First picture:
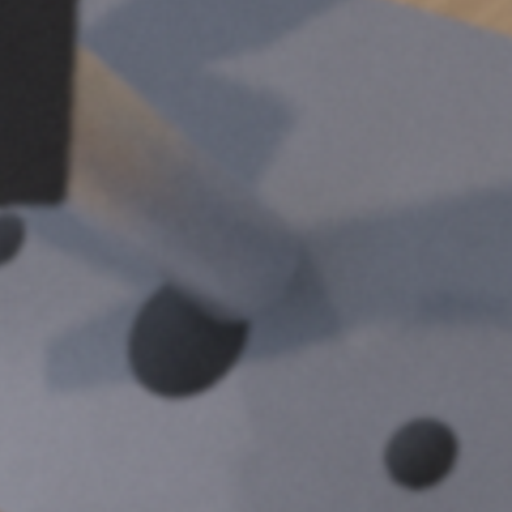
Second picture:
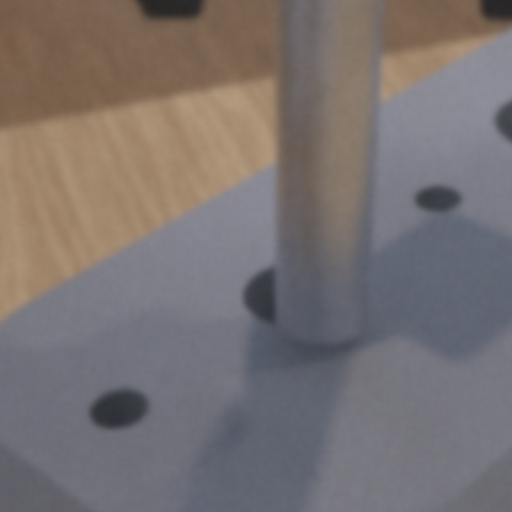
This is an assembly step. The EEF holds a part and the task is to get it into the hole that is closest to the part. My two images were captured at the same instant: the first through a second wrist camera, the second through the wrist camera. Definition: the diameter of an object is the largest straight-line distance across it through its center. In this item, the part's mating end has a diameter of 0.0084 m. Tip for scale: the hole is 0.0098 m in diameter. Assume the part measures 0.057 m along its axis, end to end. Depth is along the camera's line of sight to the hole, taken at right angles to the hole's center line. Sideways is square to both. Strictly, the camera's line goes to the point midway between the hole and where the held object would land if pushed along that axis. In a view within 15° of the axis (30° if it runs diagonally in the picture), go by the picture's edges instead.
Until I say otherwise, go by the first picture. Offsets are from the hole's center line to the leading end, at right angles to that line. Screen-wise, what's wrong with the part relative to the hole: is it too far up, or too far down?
It's too far up on the screen.
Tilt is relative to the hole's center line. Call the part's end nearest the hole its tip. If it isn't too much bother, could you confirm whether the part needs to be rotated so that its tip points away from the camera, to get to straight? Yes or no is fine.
Yes
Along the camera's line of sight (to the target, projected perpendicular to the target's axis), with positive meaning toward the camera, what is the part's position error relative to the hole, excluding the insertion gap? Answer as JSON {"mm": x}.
{"mm": 1.3}
